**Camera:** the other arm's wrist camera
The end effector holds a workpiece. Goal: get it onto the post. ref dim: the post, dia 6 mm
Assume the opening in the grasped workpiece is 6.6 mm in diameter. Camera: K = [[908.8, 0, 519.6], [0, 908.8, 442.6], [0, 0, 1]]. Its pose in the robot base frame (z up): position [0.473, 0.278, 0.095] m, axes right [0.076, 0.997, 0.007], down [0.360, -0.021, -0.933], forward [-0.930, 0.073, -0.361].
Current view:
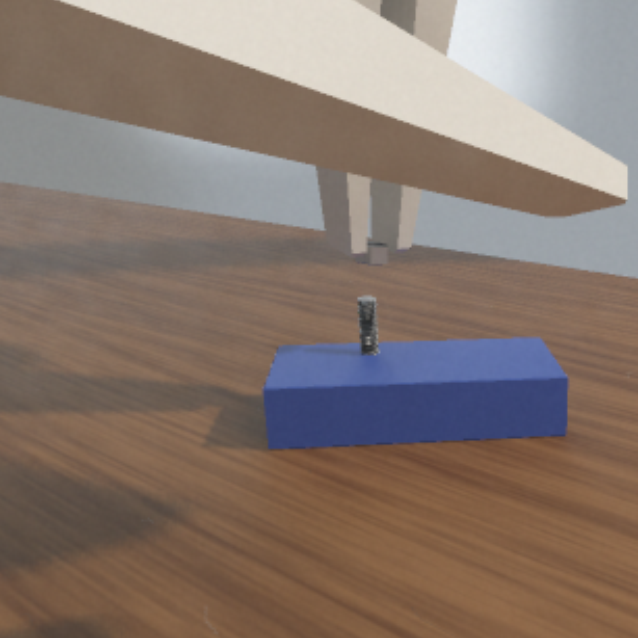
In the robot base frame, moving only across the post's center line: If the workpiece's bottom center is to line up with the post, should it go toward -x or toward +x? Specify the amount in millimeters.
Can't tell exactly from this view: probably between 9.0 mm -x and 3.0 mm +x. I'd look again from closer, or from another side.
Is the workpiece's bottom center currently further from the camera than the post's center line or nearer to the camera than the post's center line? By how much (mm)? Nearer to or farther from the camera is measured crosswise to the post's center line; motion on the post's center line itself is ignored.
Can't tell exactly from this view: somewhere between 6.0 mm nearer and 8.0 mm further. I'd look again from closer, or from another side.
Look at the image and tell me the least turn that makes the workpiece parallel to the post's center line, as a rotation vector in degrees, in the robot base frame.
[5, -1, 0]
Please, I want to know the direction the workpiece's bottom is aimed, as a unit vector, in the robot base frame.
[-0.02, -0.09, -1.00]
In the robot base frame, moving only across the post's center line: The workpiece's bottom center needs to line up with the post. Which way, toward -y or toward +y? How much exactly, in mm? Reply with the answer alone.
-y, 2.1 mm
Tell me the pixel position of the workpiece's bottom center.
[370, 261]
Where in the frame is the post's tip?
[366, 298]
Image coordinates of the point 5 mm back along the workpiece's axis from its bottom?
[371, 244]
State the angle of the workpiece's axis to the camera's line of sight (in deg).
79°
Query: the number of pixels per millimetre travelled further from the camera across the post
0.7
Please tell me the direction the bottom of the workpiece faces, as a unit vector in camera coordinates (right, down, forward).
[-0.09, 0.93, 0.37]
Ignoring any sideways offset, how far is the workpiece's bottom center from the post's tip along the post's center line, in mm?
11.7 mm
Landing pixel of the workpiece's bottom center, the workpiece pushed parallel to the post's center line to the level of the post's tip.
[372, 300]
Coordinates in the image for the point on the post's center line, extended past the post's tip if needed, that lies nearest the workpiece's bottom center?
[364, 259]
